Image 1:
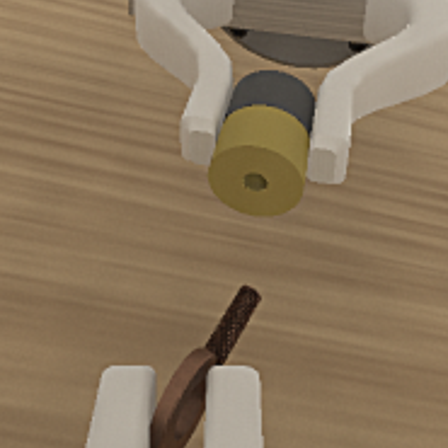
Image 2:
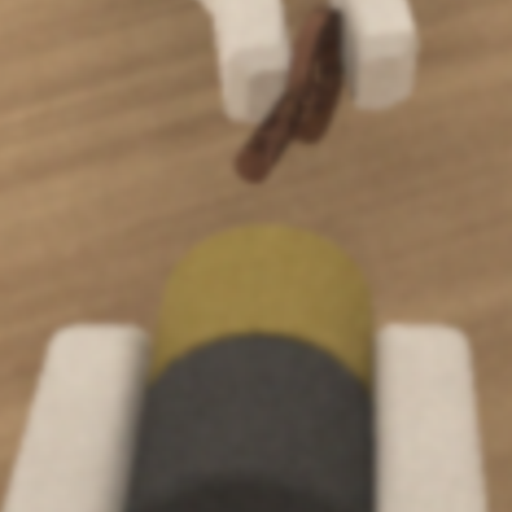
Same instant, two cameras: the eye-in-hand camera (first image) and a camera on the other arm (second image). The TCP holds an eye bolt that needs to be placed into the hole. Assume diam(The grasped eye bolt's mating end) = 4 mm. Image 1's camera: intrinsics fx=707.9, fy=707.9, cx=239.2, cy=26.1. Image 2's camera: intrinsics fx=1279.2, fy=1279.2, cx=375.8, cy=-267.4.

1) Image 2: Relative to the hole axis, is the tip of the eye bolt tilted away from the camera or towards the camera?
towards
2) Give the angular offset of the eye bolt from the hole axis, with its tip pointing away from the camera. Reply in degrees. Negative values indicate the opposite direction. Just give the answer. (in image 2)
-3
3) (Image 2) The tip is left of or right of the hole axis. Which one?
left
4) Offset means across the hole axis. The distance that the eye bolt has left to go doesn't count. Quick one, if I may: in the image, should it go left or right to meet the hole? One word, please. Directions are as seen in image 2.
right
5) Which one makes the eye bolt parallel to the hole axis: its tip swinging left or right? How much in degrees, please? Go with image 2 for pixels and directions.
19 degrees right
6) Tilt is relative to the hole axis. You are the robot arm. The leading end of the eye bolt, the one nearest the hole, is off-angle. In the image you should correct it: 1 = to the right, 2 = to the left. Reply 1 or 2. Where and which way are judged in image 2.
1
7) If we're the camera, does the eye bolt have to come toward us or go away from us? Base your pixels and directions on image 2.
toward us
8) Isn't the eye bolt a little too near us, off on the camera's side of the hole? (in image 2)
No
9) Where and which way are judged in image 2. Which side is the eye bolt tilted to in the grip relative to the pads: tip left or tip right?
left
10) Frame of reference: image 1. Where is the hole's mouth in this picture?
(255, 182)
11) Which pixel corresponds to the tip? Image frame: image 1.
(251, 292)
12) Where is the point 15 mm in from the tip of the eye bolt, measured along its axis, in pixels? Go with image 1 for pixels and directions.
(203, 372)
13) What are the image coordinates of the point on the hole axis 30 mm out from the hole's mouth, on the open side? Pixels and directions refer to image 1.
(221, 322)
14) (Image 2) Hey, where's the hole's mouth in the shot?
(267, 310)
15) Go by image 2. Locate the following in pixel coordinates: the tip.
(250, 168)
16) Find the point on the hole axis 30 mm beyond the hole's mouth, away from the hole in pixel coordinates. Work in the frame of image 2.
(285, 100)
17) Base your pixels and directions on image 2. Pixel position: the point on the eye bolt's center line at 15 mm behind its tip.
(300, 96)
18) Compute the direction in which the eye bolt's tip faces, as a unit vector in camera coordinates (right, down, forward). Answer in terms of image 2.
[-0.30, 0.24, -0.92]
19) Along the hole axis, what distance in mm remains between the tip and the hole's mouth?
22.0 mm
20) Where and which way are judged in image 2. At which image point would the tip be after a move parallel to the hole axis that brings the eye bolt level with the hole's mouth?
(231, 333)
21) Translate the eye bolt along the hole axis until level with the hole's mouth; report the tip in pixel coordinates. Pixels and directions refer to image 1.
(271, 194)
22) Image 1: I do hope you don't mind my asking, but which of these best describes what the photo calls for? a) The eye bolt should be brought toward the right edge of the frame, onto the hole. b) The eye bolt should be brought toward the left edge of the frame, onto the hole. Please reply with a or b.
b
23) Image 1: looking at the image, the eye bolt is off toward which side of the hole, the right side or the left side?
the right side
